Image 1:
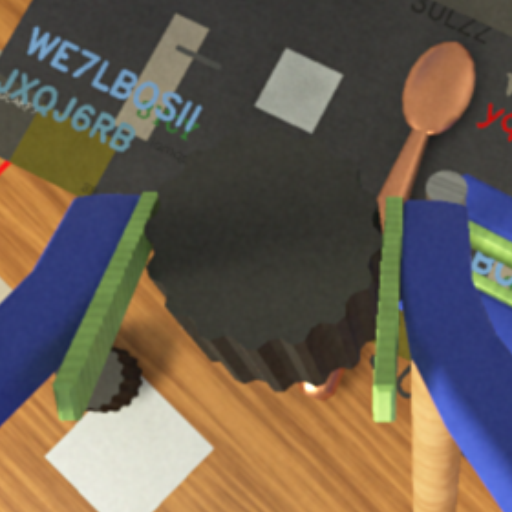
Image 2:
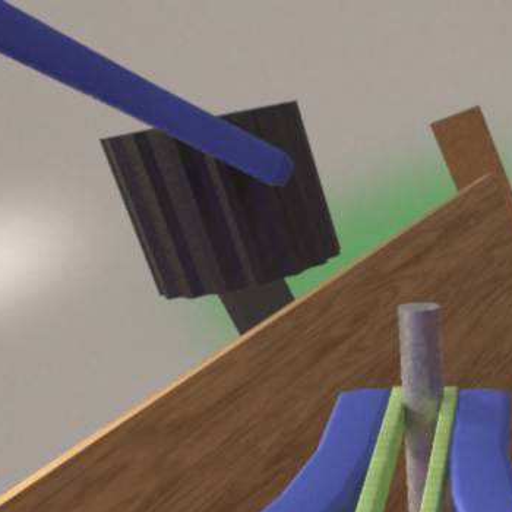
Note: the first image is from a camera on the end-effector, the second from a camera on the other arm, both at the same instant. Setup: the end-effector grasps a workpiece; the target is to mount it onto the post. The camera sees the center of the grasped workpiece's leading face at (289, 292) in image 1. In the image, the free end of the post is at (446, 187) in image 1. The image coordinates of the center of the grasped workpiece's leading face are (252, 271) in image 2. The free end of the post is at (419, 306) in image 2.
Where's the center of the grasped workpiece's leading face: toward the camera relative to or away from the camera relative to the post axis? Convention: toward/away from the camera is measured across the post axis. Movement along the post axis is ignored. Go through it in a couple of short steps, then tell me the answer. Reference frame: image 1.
Image 1: leading end at (289, 292), post at (446, 187)
Image 2: leading end at (252, 271), post at (419, 306)
Let g be the gap along the axis, d the offset away from image 1's camera, and s the offset to the right in image 1
s ≈ -22.4 mm
In image 1 it looks -14.6 mm out along the axis: 0.57 g + 0.82 d + 0.1 s = -14.6
In image 2 it looks 5.7 mm out along the axis: 0.98 g + 0.07 d - 0.18 s = 5.7
Solving: g = 2.9 mm, d = -17.1 mm
Answer: Toward
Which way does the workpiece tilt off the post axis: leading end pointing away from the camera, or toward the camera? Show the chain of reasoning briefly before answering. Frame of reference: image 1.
If it were straight, the workpiece would be seen about 30° from end-on
It's seen about 19° from end-on
Its tail end leans 30 - 19 = 11° toward the camera, so its leading end points away from the camera
Answer: Away
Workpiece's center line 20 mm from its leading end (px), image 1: (266, 241)
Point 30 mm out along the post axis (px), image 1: (451, 46)
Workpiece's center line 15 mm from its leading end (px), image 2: (218, 170)
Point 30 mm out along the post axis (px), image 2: (408, 80)
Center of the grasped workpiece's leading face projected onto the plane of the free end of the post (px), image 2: (255, 291)
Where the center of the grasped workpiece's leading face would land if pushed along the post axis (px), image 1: (291, 303)
